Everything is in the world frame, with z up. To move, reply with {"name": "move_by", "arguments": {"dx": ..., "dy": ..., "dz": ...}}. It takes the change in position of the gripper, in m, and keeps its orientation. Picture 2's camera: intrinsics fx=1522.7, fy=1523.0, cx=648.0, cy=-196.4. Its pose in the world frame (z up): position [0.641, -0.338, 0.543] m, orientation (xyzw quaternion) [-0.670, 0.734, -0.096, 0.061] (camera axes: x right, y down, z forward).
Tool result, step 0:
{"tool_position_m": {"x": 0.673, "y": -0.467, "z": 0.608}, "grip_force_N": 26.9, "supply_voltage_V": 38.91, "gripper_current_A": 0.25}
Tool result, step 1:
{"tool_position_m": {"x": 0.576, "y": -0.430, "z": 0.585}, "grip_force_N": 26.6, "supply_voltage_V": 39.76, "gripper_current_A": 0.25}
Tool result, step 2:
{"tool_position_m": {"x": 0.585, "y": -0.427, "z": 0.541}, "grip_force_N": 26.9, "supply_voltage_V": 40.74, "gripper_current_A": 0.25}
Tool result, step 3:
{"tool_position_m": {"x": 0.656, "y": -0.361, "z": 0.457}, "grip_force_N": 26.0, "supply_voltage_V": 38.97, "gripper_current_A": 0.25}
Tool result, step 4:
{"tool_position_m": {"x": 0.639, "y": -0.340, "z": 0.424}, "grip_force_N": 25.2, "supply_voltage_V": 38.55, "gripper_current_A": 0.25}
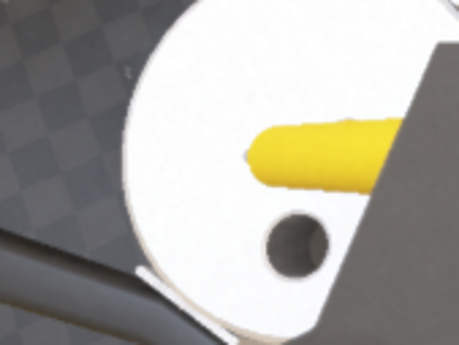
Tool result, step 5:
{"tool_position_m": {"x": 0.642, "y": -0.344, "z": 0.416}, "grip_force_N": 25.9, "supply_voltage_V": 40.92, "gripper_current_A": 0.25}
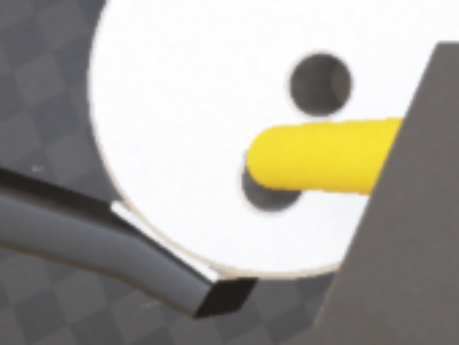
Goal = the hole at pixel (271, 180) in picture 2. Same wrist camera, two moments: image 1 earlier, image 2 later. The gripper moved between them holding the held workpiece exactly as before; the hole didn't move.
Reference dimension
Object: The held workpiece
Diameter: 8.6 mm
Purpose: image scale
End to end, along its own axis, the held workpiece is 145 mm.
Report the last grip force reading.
25.9 N
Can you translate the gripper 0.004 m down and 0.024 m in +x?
{"name": "move_by", "arguments": {"dx": 0.024, "dy": 0.000, "dz": -0.004}}
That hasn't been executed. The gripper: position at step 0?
{"x": 0.673, "y": -0.467, "z": 0.608}
